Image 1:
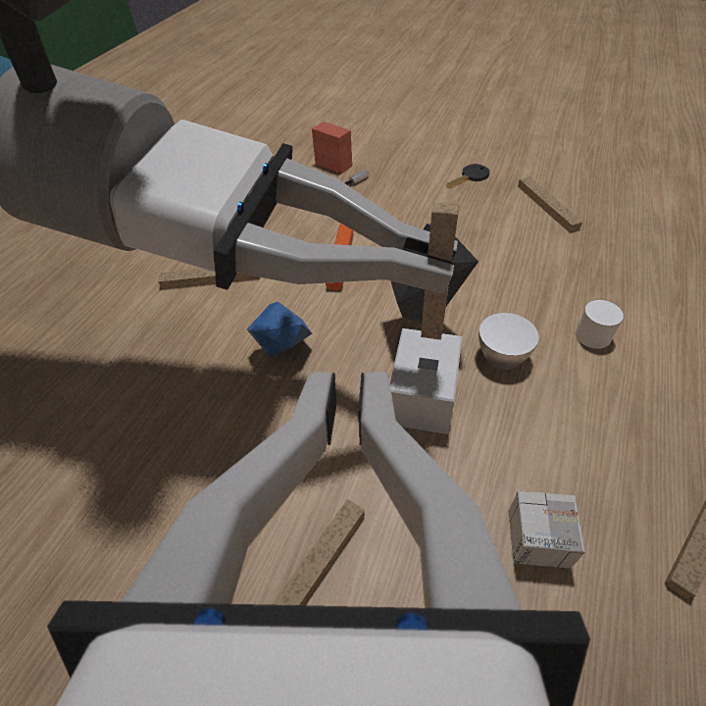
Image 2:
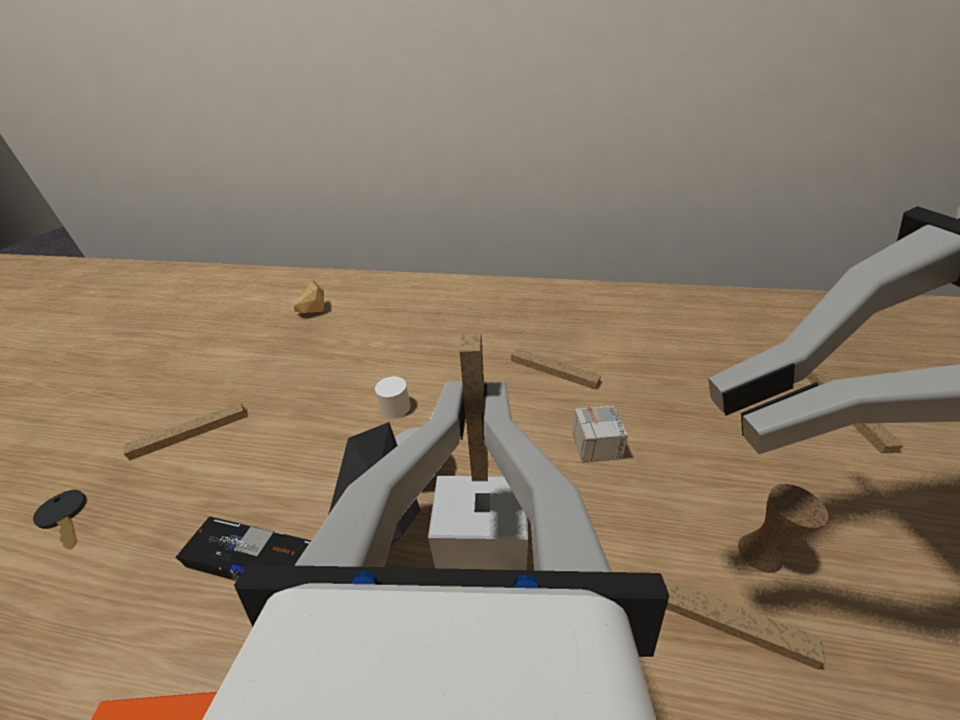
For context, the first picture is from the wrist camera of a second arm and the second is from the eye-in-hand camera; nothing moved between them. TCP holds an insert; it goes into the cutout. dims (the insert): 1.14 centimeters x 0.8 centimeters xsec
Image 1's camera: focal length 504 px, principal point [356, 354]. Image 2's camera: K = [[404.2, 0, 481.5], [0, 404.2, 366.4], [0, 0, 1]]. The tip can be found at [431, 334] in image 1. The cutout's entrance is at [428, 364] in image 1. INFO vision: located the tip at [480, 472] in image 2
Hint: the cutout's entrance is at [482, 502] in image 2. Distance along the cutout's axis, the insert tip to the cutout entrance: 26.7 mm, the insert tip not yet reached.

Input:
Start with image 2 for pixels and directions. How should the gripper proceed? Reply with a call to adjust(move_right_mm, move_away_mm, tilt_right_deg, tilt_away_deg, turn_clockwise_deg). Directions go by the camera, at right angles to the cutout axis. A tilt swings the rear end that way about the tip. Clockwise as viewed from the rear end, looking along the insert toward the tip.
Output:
adjust(0.0, 0.0, 0, 0, 0)
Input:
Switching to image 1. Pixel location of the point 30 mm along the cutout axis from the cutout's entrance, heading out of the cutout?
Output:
[432, 330]
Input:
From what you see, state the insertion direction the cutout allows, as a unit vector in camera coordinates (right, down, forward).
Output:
[0.04, 0.65, 0.76]
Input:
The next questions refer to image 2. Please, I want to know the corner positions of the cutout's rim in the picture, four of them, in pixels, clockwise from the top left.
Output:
[475, 493], [490, 493], [489, 512], [474, 512]
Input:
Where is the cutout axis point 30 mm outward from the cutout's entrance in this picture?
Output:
[480, 468]
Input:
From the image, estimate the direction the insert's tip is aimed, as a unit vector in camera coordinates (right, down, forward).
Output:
[0.04, 0.78, 0.62]
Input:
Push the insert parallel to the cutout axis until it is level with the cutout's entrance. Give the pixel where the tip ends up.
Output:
[482, 502]
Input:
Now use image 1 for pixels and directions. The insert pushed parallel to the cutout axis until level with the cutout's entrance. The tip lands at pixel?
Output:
[428, 364]
